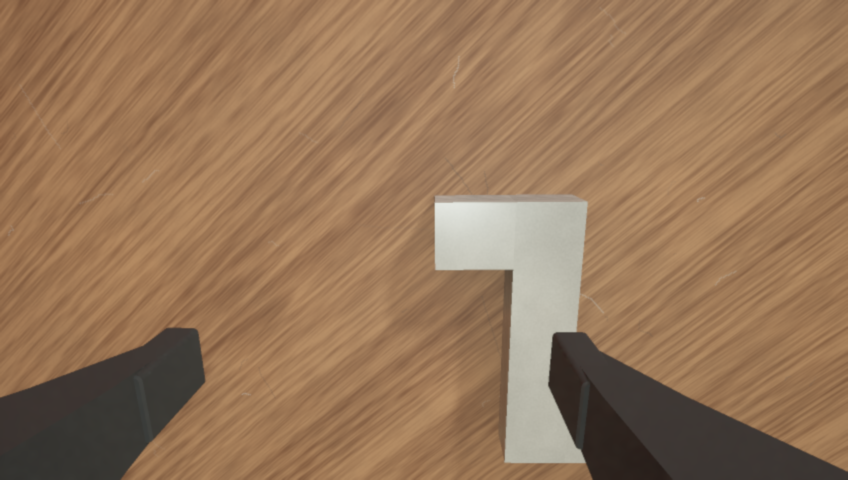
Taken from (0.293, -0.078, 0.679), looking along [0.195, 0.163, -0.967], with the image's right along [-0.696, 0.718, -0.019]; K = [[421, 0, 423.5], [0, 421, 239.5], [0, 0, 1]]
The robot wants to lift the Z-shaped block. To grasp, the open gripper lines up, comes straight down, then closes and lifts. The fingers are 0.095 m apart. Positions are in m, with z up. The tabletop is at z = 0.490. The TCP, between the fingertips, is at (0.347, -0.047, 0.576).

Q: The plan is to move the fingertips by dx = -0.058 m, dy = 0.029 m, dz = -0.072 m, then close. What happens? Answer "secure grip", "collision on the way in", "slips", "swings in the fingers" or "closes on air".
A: secure grip

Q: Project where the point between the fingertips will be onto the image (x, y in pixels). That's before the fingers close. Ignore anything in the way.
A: (540, 223)
